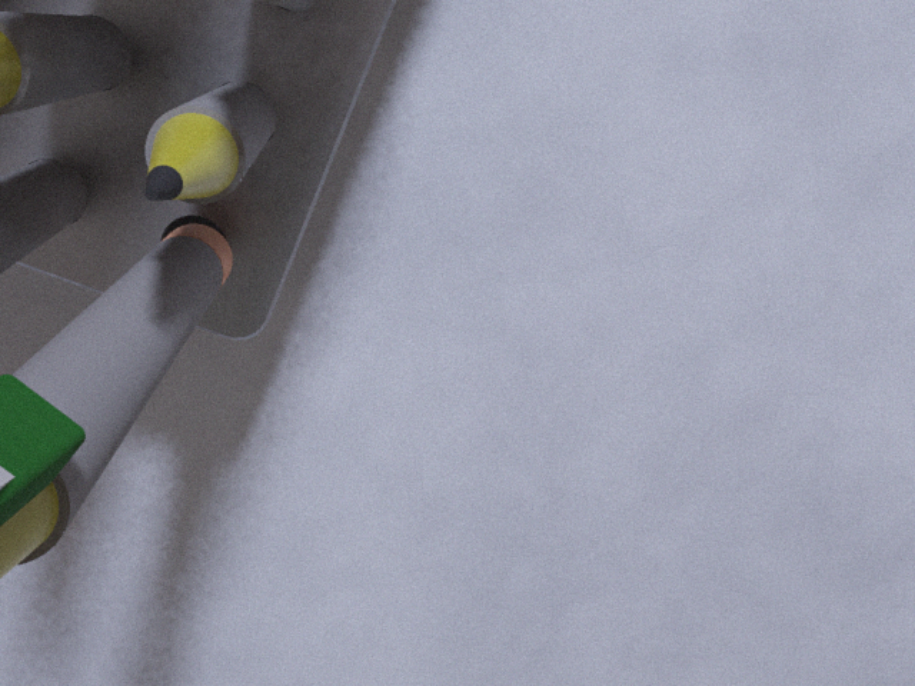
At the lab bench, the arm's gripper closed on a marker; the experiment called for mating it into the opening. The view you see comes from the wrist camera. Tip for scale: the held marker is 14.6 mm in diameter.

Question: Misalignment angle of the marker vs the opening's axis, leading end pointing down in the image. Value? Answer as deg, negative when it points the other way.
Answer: +2

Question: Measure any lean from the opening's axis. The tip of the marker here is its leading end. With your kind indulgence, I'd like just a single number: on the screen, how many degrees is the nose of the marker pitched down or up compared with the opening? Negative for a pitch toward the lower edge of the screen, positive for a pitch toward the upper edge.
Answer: -2°

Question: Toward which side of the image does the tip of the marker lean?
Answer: Right

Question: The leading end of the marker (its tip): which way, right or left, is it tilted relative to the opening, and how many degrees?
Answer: Right, 2°

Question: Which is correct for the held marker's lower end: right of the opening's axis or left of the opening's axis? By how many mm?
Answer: Right, 3.2 mm

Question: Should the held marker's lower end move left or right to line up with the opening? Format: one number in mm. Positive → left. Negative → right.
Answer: +3.2

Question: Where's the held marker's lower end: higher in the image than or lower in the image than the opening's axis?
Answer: Higher

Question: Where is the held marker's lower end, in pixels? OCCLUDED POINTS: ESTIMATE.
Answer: [198, 256]

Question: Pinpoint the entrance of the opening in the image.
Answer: [194, 247]

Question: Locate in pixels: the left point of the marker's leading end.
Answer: [167, 257]

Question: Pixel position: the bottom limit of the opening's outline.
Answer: [198, 279]

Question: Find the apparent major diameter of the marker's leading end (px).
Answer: 62 px

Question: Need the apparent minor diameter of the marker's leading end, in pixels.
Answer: 56 px

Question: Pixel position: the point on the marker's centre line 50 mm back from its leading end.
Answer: [136, 329]

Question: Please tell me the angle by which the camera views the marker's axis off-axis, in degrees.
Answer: 17°

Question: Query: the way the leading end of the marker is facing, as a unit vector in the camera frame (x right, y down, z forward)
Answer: [-0.10, -0.32, 0.94]

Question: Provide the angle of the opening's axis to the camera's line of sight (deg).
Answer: 17°

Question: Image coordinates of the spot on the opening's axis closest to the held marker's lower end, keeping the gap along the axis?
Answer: [183, 264]
